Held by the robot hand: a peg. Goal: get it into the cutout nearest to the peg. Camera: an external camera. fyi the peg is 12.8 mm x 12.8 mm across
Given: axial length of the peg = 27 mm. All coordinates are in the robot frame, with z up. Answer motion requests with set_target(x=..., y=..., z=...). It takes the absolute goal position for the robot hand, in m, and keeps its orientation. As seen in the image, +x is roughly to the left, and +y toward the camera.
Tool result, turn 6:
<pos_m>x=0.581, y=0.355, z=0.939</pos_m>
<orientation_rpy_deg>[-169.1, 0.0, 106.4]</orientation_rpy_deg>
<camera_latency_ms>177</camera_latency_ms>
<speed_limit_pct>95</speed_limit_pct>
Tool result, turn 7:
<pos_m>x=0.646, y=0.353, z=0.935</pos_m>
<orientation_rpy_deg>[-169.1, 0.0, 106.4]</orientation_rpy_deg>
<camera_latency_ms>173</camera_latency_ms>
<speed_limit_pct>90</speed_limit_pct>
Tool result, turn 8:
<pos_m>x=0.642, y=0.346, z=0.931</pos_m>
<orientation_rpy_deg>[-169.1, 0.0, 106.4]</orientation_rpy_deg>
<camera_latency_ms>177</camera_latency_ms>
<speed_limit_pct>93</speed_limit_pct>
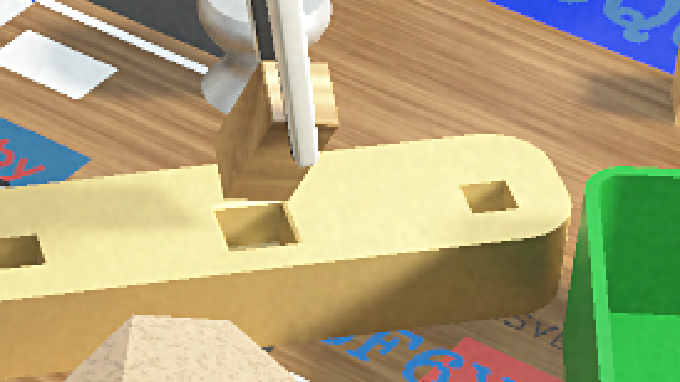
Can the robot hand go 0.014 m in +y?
set_target(x=0.642, y=0.360, z=0.931)
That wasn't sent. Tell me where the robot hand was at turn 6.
x=0.581, y=0.355, z=0.939
